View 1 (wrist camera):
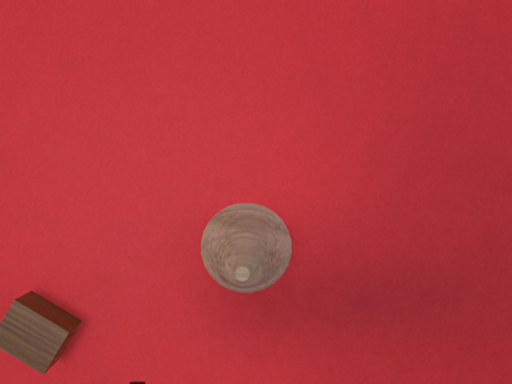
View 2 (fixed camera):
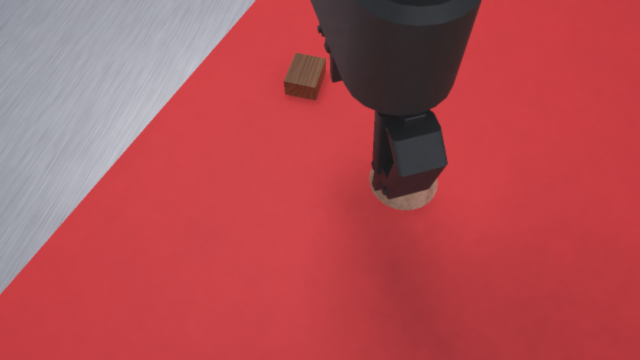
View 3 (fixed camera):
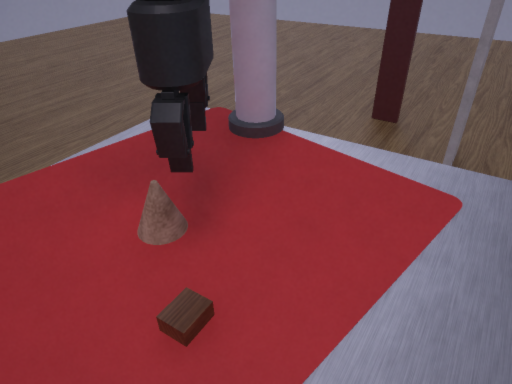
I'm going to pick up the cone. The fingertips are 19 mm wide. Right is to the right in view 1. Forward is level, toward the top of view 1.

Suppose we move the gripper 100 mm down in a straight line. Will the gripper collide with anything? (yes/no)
yes
